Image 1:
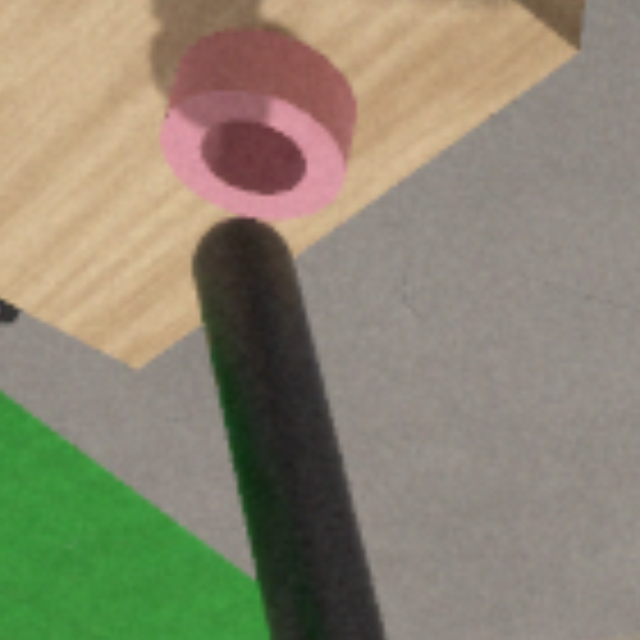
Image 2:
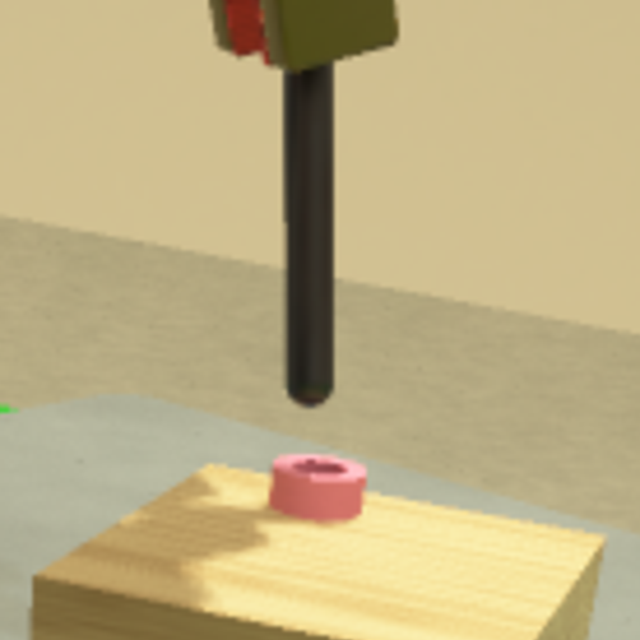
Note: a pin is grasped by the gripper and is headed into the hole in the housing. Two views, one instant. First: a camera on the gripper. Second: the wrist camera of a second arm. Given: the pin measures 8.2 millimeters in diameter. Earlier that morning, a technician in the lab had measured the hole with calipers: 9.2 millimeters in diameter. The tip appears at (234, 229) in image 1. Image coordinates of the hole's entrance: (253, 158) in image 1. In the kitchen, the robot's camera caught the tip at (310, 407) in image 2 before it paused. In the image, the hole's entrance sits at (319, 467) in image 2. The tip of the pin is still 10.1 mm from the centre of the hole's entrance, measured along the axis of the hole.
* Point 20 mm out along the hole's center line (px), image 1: (209, 347)
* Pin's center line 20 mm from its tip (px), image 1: (281, 434)
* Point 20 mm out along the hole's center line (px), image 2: (333, 347)
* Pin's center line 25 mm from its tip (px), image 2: (309, 251)
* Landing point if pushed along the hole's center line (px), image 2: (303, 466)
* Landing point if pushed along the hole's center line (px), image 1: (256, 136)

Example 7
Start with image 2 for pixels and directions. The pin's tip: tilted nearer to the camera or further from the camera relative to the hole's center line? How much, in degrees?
Nearer, 19 deg

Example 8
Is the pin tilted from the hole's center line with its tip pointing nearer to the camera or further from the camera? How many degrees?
Nearer, 19 deg

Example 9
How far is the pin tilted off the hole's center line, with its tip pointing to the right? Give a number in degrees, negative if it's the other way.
7
